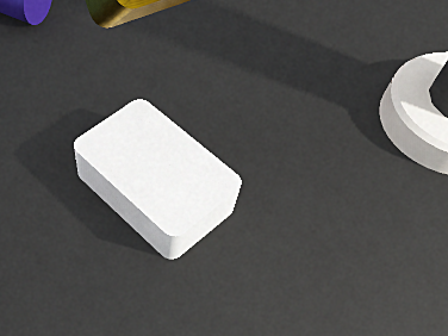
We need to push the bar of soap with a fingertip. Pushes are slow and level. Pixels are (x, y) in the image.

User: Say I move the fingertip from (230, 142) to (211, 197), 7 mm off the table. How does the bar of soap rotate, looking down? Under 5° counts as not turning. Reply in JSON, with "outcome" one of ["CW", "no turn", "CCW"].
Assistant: {"outcome": "CW"}
